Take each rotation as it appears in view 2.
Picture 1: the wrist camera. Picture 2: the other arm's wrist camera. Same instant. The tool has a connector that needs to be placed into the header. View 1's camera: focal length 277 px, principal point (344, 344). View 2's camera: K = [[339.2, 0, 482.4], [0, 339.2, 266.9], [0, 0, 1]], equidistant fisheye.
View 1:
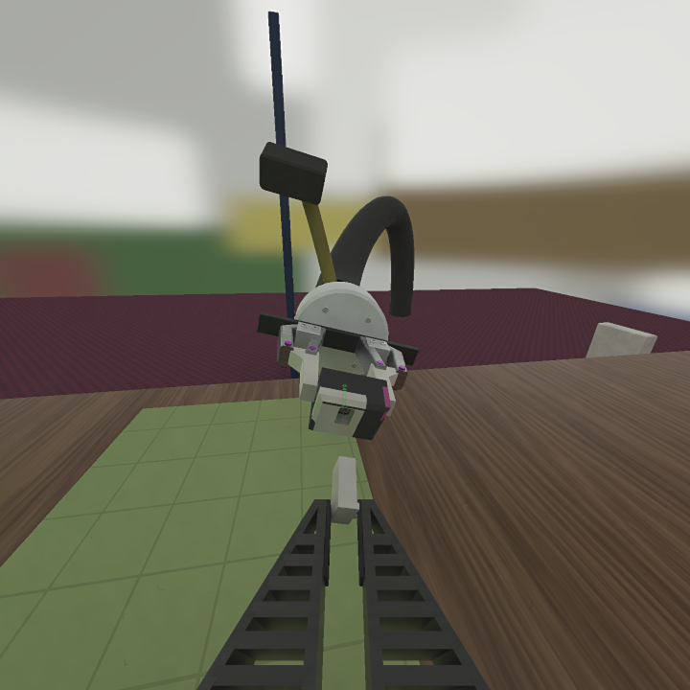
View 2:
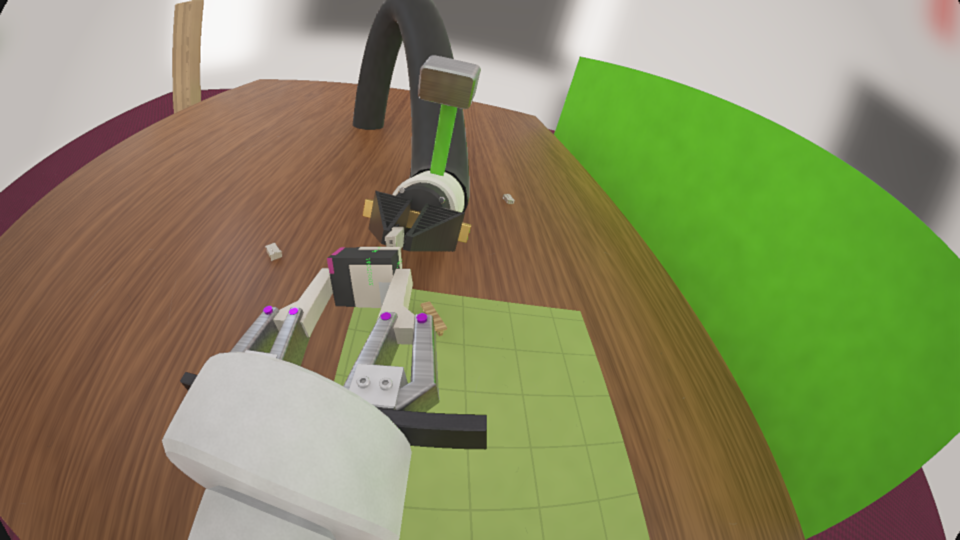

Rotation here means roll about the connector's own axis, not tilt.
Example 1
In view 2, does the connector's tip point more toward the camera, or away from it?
Toward

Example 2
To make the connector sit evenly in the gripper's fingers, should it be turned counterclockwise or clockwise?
Clockwise

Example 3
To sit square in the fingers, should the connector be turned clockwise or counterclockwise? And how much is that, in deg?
Clockwise, 15°
